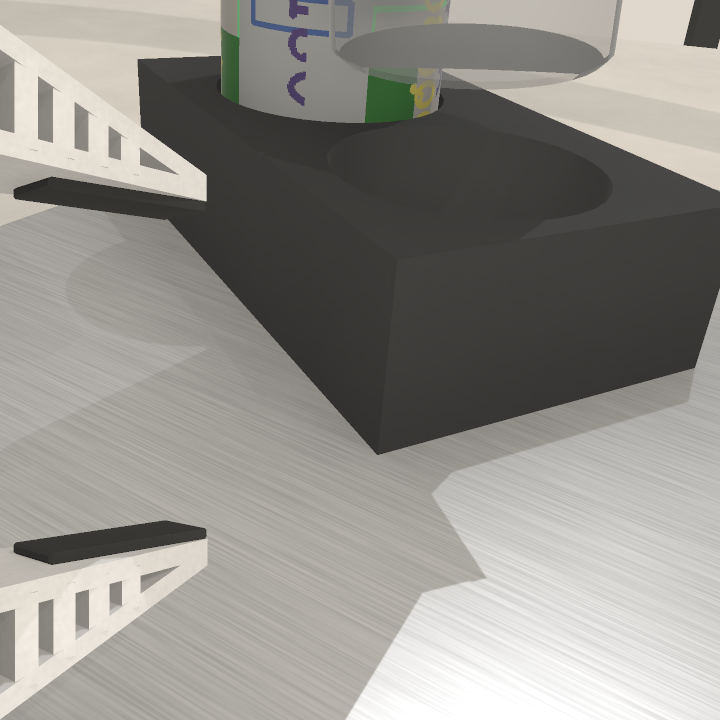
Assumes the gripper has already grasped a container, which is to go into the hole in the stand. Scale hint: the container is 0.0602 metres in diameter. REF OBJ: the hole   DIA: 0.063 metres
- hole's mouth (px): (468, 166)
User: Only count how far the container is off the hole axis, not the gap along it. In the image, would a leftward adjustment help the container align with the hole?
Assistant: No
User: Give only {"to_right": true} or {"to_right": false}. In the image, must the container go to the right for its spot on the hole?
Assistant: {"to_right": true}
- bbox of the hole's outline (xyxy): [327, 125, 612, 220]
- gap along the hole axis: 23 mm
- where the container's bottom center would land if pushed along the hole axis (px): (455, 157)
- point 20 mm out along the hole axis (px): (481, 74)
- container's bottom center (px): (469, 52)
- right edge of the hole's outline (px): (612, 183)
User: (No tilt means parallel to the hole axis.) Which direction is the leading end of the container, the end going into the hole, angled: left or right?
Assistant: right
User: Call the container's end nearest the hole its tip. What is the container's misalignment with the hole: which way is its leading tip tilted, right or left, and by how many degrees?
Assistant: Right, 4 degrees
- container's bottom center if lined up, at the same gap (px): (484, 59)
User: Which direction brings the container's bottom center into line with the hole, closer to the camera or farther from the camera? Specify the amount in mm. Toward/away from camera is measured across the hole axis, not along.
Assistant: closer, 6 mm
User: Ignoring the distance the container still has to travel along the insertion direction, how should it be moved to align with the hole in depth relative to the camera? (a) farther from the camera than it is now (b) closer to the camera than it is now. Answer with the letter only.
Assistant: b
